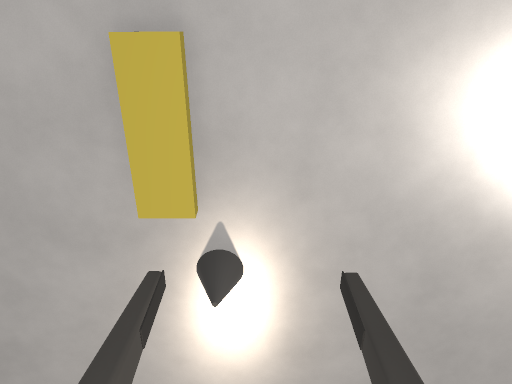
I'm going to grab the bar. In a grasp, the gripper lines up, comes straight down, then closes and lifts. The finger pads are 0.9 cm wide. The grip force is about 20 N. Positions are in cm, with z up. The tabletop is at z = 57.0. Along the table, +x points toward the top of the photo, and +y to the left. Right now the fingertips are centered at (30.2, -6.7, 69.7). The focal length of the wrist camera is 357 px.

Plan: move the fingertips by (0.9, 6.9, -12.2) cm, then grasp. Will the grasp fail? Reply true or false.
false

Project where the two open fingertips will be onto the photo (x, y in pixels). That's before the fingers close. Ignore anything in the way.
(109, 166) and (215, 167)

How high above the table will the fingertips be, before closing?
0.5 cm

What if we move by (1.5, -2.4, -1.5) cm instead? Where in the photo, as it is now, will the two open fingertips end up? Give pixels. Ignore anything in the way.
(221, 231) and (388, 233)
